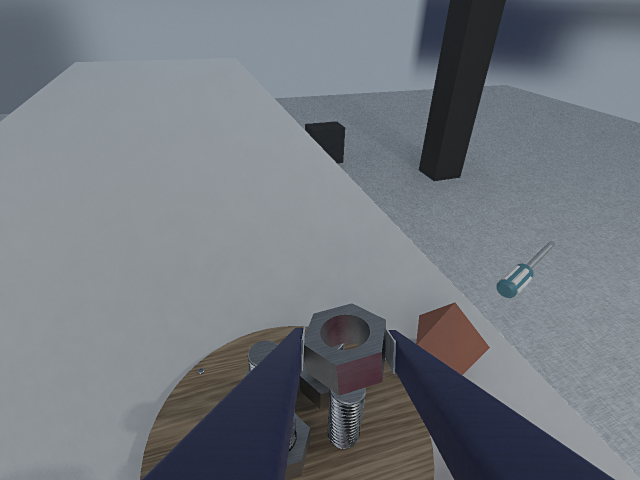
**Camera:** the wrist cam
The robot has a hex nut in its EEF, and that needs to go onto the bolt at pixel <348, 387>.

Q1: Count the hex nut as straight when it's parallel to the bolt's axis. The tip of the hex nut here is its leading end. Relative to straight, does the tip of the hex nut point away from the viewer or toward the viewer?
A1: toward
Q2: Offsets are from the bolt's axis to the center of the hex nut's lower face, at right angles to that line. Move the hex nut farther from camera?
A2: Yes
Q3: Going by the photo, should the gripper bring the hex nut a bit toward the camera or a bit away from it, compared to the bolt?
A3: A bit away from the camera, 16.1 mm.
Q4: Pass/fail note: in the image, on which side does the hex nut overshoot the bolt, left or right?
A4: Left
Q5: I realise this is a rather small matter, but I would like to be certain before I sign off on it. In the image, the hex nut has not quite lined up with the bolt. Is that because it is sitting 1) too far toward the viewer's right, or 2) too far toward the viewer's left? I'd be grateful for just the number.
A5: 2
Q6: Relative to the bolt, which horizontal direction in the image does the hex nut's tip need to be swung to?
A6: Left
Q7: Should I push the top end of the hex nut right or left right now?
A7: Right
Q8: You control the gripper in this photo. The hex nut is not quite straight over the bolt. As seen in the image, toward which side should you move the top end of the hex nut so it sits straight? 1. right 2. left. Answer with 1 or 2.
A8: 1
